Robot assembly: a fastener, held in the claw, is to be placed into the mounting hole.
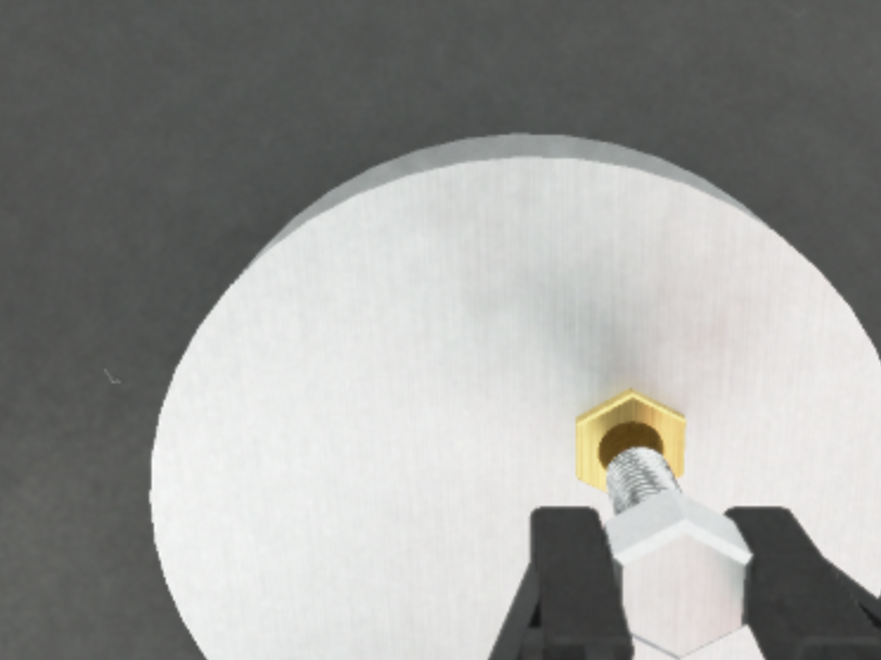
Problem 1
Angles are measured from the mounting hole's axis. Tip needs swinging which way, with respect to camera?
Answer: Toward the camera.
